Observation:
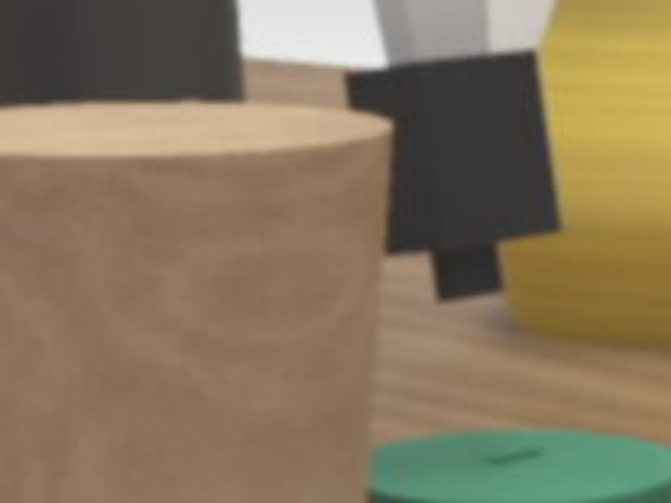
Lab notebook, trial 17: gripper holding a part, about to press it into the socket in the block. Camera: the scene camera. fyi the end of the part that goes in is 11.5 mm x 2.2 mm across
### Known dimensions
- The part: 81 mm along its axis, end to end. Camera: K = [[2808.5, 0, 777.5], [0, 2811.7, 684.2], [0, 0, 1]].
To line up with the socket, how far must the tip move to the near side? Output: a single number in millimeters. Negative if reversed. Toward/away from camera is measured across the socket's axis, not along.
5.7
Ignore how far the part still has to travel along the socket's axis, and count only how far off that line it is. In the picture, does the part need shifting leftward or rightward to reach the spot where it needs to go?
It needs shifting rightward.
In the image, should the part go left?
No
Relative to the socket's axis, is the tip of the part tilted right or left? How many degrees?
Right, 7.1 degrees
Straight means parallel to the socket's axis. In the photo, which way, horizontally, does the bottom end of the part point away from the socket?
Right
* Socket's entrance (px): (513, 457)
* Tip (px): (474, 297)
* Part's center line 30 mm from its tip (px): (441, 71)
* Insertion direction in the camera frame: [-0.01, 0.96, 0.30]
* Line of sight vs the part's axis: 86.6 degrees
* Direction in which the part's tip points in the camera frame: [0.13, 0.97, 0.21]
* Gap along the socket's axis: 20.8 mm
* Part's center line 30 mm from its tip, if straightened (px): (469, 70)
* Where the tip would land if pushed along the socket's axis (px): (478, 448)
